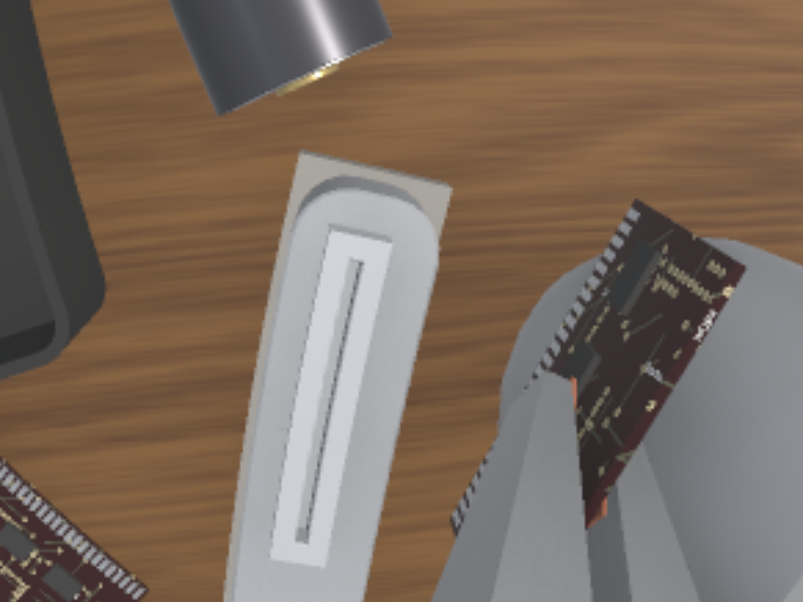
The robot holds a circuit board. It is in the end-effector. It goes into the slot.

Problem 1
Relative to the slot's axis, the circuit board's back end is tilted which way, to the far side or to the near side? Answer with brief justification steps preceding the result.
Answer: Leading end at x=542, y=367
30 mm back along its center line: x=610, y=474
If it were straight, that would be at x=606, y=460
The difference has a component of 14.6 px to the far side
At about 8.38 px/mm, that's 14.6 / 8.38 = 1.7 mm
Its back end leans asin(1.7 / 30) = 3° that way, so its leading end points to the near side
Answer: Far side
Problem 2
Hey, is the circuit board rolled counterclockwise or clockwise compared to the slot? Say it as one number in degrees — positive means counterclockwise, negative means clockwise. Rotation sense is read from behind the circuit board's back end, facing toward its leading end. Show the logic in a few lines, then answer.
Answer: Across its leading end, its midline runs from x=456, y=516 to x=637, y=204
Matched to the slot, that would run from x=496, y=526 to x=596, y=187
So it's rolled about 14° clockwise
Answer: -14
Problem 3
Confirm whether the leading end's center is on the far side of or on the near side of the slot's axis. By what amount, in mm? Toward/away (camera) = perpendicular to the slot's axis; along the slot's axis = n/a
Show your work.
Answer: Leading end at x=542, y=367, slot at x=324, y=410
Gap along the axis ≈ 31.0 mm
Pushed straight in, it lands at x=501, y=307
Its miss has a component of 54.6 px to the near side
Scale that way ≈ 5.69 px/mm
Offset = 54.6 / 5.69 = 9.6 mm
Answer: 9.6 mm to the near side
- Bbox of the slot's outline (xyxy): [295, 261, 361, 543]
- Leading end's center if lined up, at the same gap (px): x=324, y=494
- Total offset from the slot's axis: 34.6 mm
